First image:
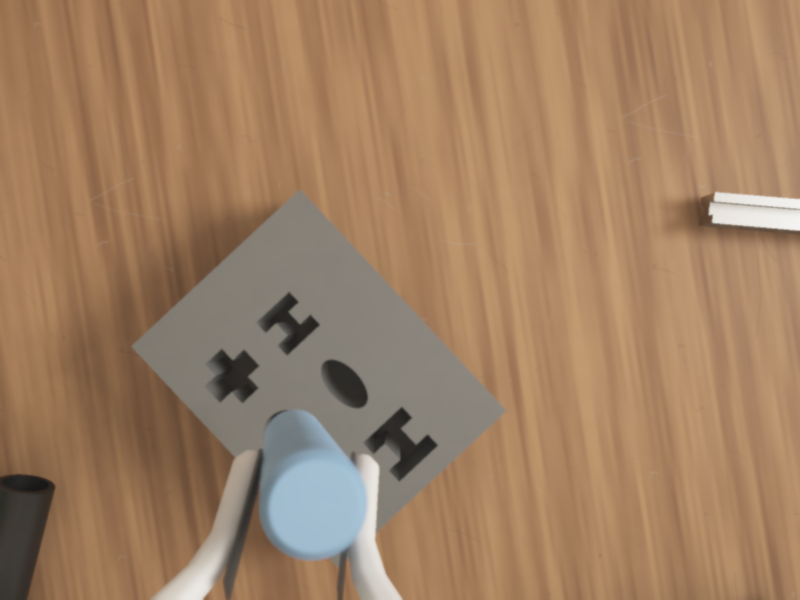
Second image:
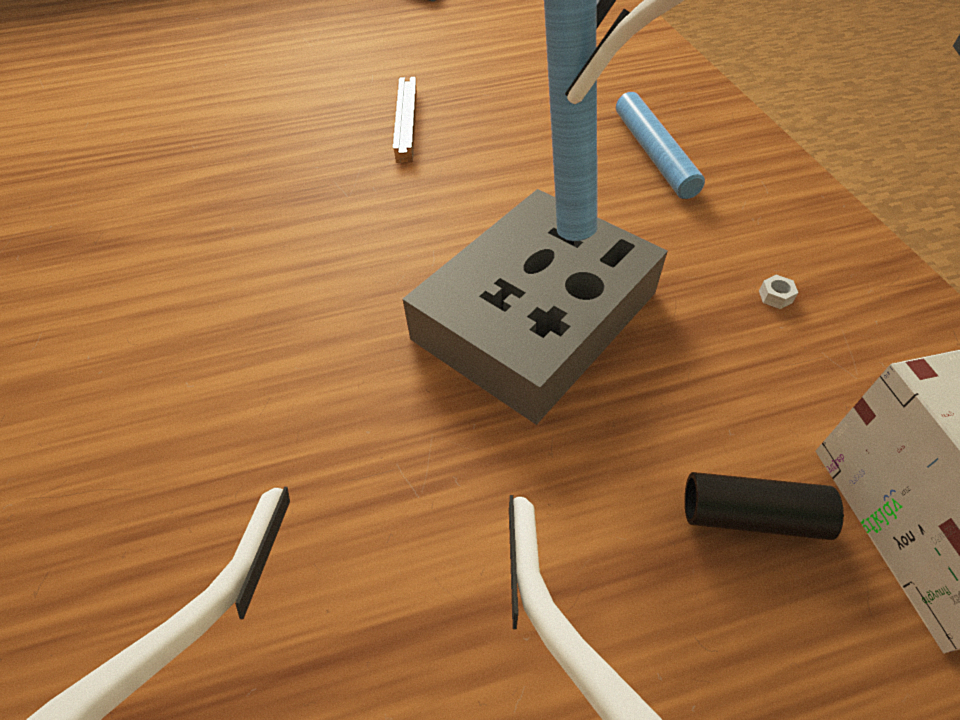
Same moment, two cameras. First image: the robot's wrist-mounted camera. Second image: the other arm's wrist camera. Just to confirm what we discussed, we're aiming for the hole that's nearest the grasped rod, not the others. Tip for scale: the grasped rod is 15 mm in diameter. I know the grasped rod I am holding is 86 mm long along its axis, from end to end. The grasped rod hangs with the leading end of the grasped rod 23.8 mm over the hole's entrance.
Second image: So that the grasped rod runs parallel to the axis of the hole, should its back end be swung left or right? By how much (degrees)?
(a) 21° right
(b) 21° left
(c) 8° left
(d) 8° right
d

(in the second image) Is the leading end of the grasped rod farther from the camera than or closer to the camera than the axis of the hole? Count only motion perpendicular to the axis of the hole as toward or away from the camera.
Farther

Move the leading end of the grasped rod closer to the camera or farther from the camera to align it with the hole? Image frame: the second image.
Closer

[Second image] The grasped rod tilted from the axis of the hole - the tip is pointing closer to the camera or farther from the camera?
Closer

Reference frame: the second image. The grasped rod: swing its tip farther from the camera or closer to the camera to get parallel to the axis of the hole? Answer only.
Farther

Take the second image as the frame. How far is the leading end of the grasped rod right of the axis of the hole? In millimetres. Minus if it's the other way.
-5.7
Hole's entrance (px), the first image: x=288, y=436
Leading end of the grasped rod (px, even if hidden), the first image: x=294, y=438
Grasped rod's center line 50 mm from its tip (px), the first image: x=302, y=466
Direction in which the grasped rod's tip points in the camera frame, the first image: [-0.19, 0.09, 0.98]
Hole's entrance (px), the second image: x=584, y=285
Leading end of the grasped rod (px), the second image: x=577, y=232
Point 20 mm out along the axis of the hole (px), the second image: x=590, y=248
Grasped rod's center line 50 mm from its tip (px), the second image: x=572, y=95
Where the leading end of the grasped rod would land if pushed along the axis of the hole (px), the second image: x=571, y=277
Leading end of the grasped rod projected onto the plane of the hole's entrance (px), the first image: x=306, y=421

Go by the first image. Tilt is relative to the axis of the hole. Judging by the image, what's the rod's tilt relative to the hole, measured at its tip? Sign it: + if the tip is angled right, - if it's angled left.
-10°

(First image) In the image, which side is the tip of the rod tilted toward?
Left
